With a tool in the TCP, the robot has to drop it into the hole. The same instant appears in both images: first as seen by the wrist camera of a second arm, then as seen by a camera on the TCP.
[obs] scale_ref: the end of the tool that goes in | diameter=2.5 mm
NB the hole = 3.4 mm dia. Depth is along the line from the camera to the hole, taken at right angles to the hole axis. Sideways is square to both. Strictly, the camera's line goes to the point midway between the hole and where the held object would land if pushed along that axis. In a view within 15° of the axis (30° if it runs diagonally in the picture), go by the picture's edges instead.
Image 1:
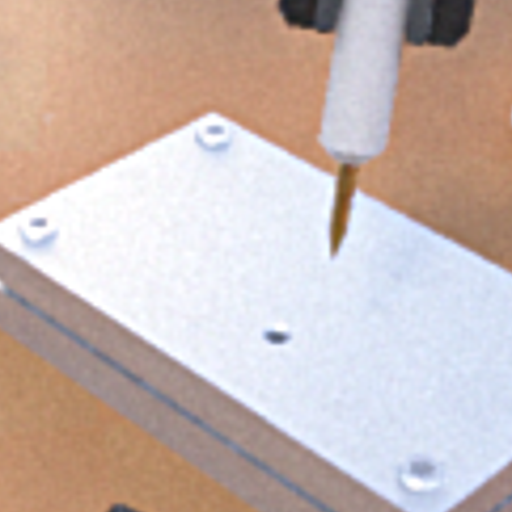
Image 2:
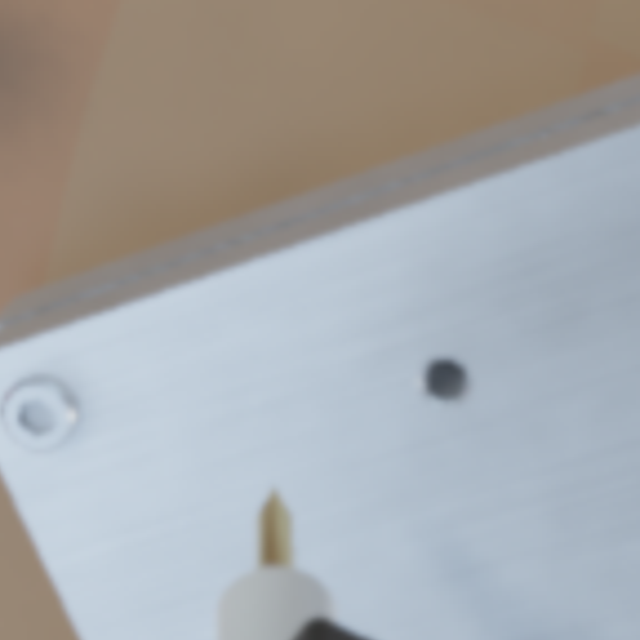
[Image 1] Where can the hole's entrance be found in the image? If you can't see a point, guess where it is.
(277, 334)
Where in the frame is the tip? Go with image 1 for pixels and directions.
(333, 260)
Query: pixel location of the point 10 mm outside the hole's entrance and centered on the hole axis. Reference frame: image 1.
(283, 274)
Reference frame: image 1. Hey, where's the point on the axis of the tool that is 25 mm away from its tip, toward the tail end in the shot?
(366, 58)
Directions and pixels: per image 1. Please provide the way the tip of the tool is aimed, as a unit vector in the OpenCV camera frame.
[-0.08, 0.87, 0.48]
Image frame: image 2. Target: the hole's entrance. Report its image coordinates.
(444, 382)
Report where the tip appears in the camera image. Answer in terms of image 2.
(273, 489)
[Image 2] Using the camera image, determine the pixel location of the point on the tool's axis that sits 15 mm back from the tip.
(276, 617)
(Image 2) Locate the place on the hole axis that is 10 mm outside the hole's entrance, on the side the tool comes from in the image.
(425, 432)
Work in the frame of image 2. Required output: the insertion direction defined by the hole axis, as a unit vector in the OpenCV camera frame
[0.18, -0.40, 0.90]
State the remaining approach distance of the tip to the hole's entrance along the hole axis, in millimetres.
18.5 mm
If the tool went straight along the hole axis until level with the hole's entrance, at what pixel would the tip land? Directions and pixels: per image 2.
(321, 391)
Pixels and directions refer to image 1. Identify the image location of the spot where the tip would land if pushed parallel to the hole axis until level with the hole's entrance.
(317, 374)
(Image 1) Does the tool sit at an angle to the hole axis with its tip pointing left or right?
left
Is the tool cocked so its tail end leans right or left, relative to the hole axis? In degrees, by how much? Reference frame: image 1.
right, 1.9°
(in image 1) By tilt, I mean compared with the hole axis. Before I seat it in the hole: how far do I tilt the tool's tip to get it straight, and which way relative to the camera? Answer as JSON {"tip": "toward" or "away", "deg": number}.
{"tip": "away", "deg": 14.7}
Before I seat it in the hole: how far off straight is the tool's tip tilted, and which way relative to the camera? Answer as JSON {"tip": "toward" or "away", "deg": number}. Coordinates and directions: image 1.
{"tip": "toward", "deg": 14.7}
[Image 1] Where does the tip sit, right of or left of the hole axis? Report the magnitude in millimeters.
right, 5.9 mm
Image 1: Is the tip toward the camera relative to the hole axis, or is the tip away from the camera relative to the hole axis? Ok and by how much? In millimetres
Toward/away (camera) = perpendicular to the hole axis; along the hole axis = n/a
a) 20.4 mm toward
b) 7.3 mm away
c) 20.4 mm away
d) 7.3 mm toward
d
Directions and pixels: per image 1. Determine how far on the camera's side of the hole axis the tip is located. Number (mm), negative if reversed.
+7.3
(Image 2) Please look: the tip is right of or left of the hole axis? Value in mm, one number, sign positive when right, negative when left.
-8.1
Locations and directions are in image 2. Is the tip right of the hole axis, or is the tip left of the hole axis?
left
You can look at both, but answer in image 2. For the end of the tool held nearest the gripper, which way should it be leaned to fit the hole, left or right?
left
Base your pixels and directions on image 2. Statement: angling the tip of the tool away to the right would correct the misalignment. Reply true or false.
true
